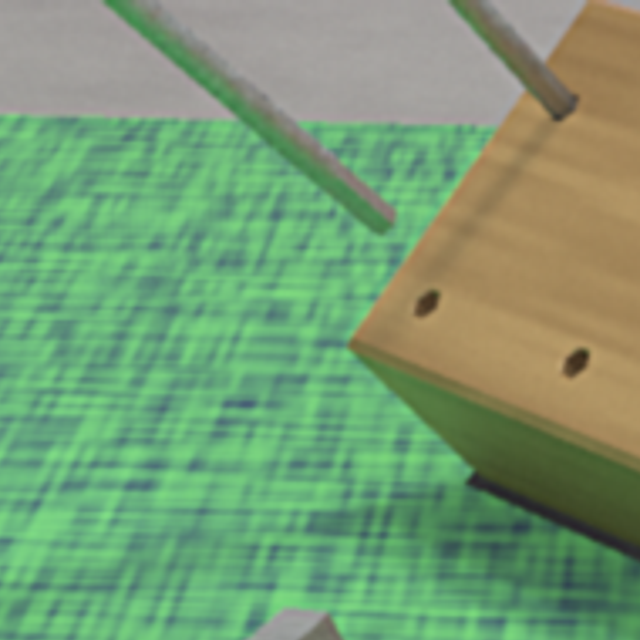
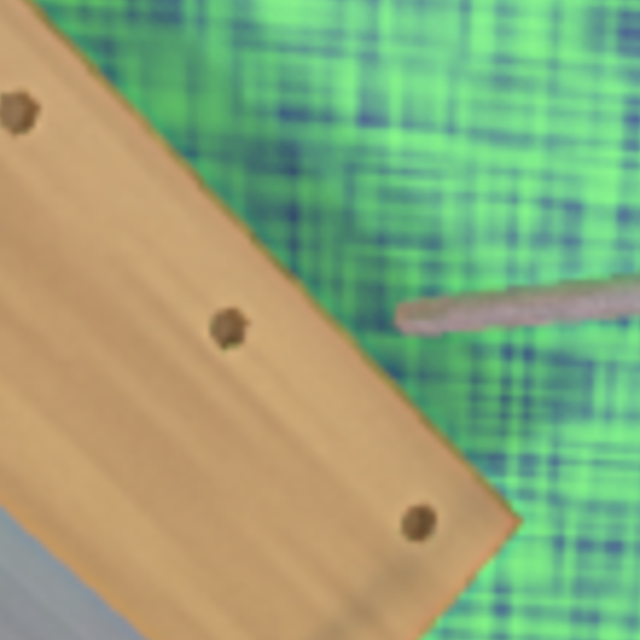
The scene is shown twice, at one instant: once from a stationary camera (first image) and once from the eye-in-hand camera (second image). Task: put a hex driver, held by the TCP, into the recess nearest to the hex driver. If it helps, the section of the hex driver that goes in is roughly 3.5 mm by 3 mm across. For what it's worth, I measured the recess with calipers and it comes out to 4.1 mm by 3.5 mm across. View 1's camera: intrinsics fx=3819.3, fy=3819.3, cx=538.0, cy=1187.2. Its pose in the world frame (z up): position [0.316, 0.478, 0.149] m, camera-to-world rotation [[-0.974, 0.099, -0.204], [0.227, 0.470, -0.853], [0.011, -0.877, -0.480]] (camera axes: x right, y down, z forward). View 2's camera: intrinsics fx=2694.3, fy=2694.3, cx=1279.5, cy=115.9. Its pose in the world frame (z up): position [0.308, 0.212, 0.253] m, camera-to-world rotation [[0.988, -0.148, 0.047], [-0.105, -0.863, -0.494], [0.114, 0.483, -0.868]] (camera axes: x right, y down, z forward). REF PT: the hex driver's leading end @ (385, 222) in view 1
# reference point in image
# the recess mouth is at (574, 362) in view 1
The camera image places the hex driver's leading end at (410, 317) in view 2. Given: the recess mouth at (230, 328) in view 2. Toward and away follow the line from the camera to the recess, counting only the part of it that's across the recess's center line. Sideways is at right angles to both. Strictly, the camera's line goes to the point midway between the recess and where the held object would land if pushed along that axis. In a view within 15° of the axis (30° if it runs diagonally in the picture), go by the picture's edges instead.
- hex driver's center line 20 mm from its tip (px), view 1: (265, 119)
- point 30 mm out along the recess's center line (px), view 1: (414, 198)
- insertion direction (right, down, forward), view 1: [0.56, 0.42, 0.71]
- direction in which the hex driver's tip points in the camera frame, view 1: [0.57, 0.33, 0.75]
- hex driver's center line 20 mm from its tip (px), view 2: (525, 305)
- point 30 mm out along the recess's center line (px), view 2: (371, 346)
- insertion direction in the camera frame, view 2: [-0.69, 0.00, 0.72]
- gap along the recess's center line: 31.1 mm
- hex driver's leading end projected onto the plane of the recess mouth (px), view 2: (261, 301)
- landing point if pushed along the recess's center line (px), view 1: (552, 391)
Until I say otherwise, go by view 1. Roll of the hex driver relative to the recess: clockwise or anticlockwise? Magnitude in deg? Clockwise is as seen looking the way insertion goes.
Can't tell exactly from this view: probably between 8.0 degrees clockwise and 30.0 degrees anticlockwise. I'd look again from closer, or from another side.
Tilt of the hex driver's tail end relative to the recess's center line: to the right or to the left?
left
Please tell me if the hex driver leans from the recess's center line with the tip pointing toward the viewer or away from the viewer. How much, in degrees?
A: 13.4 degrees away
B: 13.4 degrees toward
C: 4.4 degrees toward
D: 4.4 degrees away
D
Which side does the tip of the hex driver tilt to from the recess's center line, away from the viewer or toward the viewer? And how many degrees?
away, 4.4 degrees
